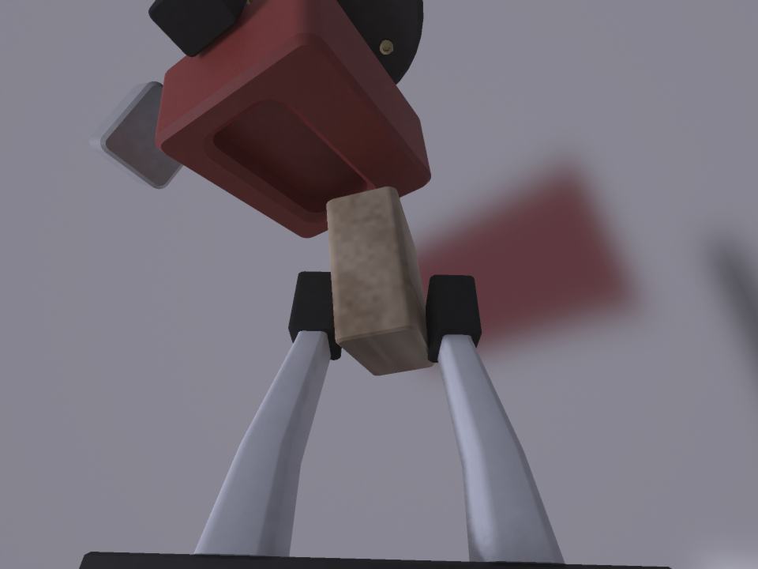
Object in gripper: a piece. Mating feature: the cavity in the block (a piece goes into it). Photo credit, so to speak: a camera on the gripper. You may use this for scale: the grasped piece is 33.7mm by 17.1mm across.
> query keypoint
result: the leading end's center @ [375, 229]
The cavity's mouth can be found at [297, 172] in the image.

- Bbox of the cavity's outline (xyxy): [205, 101, 373, 221]
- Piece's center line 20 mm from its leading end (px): [384, 297]
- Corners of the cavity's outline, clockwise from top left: [205, 147], [273, 101], [373, 193], [314, 221]
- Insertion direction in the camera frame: [-0.11, -0.90, 0.43]
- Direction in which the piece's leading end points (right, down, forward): [-0.11, -0.90, 0.43]
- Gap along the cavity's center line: 7.2 mm
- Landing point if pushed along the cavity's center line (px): [373, 206]
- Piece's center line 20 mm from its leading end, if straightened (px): [384, 297]
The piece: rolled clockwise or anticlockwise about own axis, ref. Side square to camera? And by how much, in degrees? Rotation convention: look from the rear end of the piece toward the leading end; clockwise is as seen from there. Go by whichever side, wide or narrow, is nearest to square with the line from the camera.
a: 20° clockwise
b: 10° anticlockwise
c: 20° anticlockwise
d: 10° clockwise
b
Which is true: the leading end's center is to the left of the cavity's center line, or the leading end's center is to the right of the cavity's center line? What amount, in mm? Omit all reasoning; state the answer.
18.2 mm right
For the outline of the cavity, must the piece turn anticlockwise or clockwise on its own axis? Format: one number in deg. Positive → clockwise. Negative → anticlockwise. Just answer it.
-18
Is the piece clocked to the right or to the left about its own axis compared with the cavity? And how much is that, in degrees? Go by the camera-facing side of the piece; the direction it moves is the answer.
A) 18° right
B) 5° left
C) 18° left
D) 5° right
A
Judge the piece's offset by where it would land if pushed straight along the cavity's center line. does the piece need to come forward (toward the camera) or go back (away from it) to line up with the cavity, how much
forward, 15.4 mm
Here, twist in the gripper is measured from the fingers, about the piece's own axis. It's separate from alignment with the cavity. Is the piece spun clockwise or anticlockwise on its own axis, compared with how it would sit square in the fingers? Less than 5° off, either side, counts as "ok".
Anticlockwise
